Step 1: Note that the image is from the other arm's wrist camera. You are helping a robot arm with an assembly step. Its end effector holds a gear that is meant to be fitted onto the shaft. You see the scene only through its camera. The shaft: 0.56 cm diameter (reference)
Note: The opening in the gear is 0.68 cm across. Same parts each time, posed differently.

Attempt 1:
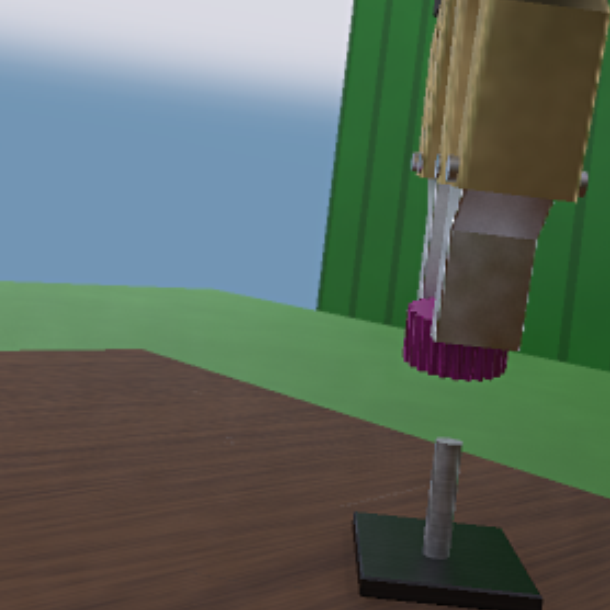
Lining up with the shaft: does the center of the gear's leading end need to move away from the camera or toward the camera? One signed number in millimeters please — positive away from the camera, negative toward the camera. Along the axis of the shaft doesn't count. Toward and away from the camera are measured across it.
0.7

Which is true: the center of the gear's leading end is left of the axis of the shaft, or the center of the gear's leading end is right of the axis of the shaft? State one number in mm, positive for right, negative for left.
-1.0

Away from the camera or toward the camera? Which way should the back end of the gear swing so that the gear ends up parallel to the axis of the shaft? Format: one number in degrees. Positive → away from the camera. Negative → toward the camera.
11
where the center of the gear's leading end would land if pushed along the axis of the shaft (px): (444, 441)
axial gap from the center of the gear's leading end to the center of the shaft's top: 16.0 mm

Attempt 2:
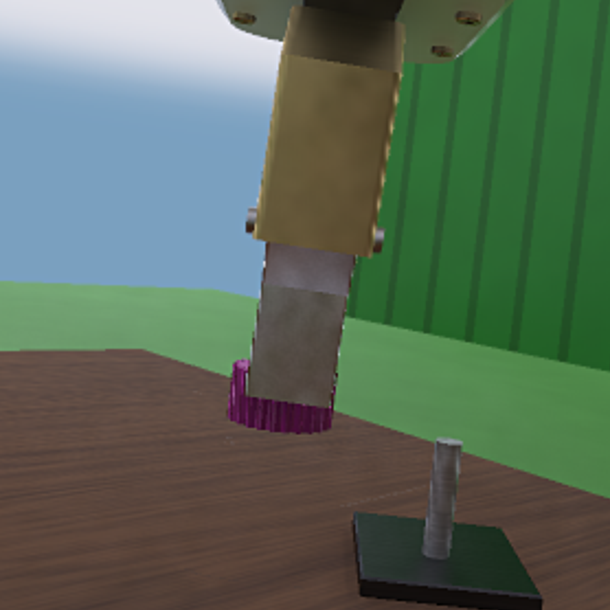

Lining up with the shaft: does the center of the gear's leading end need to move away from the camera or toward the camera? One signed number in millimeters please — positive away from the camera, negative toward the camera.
4.0

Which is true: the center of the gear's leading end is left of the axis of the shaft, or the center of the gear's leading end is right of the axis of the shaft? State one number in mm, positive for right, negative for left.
-34.5

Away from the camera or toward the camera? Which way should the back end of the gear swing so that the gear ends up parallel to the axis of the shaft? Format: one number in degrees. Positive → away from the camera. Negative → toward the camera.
0
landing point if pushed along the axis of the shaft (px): (279, 423)
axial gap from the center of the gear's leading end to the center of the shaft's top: 0.4 mm

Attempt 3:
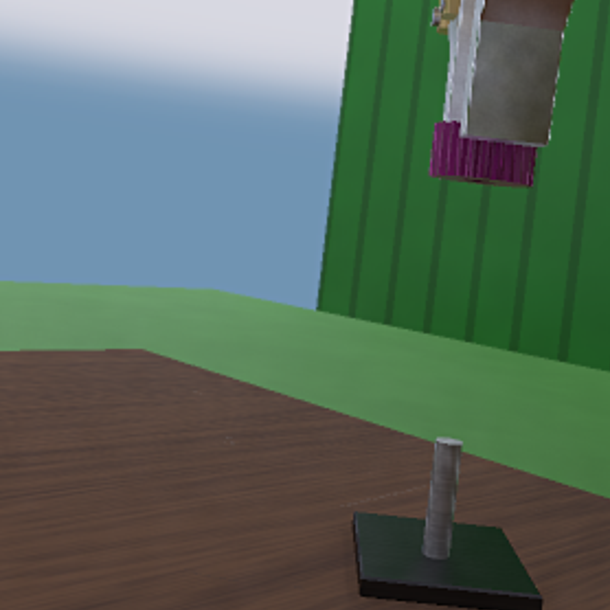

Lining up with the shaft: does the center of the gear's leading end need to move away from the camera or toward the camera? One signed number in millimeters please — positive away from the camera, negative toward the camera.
0.0

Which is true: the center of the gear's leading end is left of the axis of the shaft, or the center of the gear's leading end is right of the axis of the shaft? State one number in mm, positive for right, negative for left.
0.0

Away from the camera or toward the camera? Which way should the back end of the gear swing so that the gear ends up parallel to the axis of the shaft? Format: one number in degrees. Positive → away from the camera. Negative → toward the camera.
0
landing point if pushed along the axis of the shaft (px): (449, 441)
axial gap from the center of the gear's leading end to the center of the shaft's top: 53.2 mm

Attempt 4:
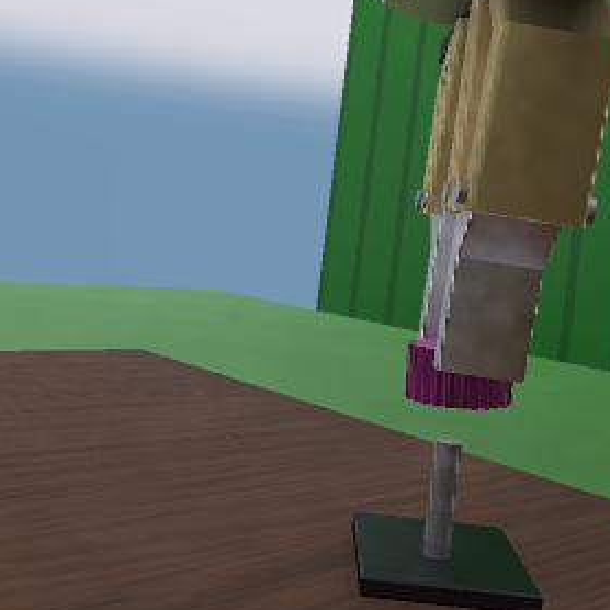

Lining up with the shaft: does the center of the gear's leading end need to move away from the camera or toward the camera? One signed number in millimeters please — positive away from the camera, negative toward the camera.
4.3

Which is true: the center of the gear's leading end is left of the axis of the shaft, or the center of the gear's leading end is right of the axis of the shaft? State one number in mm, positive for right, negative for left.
0.8

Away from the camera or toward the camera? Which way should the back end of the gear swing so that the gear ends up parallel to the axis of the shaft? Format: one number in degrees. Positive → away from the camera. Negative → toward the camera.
1
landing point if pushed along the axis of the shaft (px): (452, 446)
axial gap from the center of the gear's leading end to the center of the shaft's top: 9.4 mm

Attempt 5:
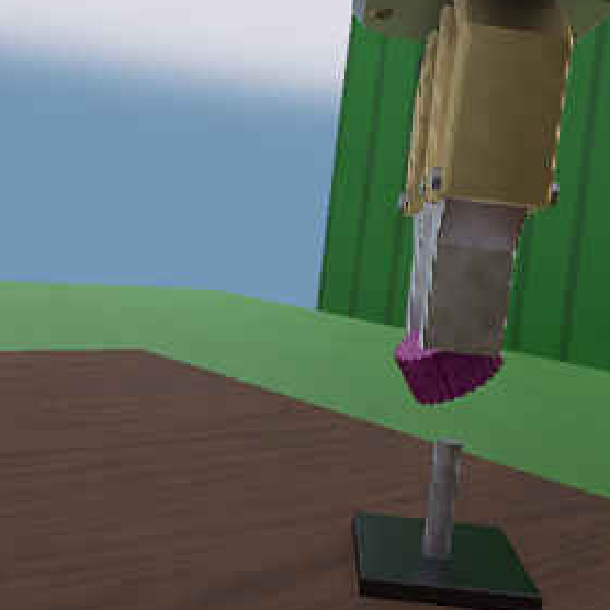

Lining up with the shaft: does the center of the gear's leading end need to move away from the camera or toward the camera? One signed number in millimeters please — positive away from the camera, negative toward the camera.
-11.0

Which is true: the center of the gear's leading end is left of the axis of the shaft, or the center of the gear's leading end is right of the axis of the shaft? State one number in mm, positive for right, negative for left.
0.4

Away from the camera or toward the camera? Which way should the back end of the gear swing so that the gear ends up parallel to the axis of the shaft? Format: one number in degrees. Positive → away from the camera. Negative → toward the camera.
17
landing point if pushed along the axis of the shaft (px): (452, 430)
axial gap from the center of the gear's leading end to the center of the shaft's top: 11.3 mm

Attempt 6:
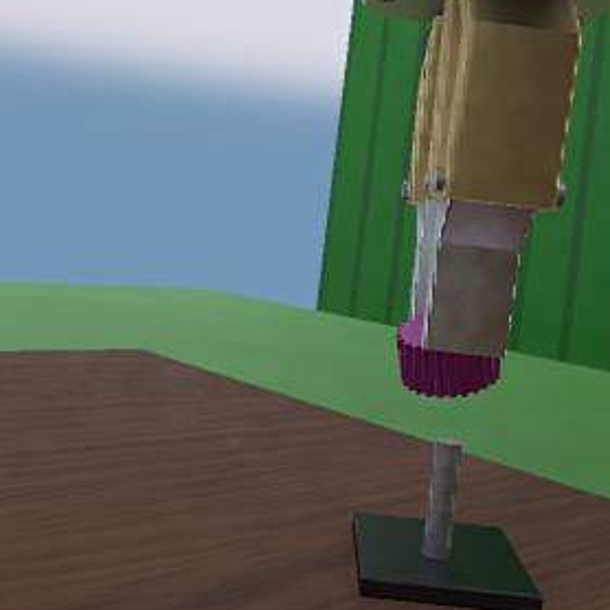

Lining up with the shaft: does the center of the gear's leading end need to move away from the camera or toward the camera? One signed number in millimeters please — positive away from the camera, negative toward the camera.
-8.0

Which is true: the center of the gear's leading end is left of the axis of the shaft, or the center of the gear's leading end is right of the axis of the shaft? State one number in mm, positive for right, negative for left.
-1.3

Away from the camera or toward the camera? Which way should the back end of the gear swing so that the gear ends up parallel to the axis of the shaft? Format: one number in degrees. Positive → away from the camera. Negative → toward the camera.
19
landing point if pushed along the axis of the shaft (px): (443, 432)
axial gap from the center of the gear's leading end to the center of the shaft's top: 12.2 mm

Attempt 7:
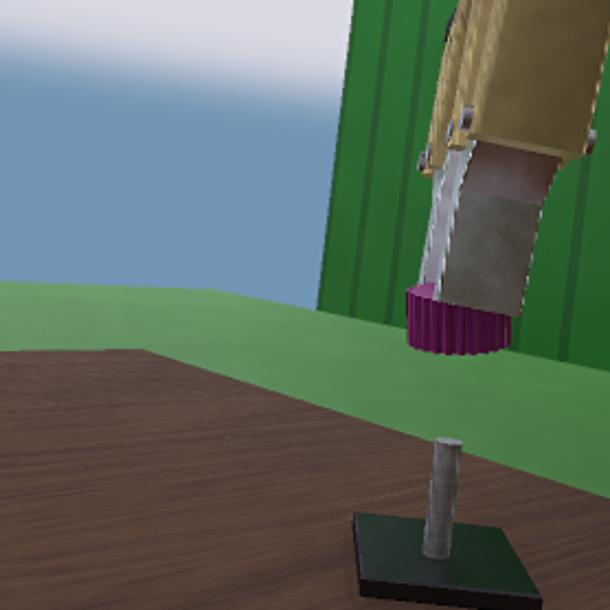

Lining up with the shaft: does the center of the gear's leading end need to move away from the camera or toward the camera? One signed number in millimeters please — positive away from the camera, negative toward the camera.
0.4

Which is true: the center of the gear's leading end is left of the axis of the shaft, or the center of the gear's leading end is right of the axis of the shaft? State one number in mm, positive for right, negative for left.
-0.4

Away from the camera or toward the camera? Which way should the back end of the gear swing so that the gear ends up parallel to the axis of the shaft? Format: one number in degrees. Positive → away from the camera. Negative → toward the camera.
9
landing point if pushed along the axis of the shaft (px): (446, 441)
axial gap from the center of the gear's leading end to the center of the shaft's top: 20.2 mm

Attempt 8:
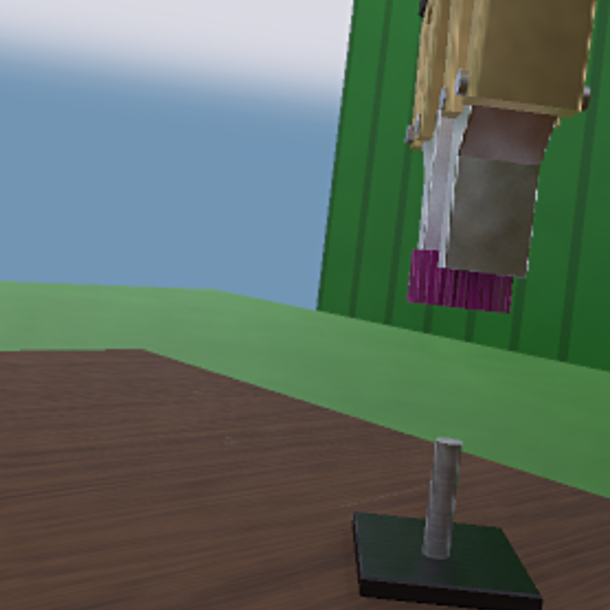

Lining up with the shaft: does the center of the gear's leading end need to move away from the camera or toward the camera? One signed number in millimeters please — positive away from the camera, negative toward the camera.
-0.5

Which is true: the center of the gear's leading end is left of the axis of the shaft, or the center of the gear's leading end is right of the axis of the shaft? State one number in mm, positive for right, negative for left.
-1.5

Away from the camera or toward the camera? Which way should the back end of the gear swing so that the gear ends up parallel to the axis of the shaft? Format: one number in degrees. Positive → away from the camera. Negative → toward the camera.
-3
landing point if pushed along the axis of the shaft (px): (442, 439)
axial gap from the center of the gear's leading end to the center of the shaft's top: 27.1 mm
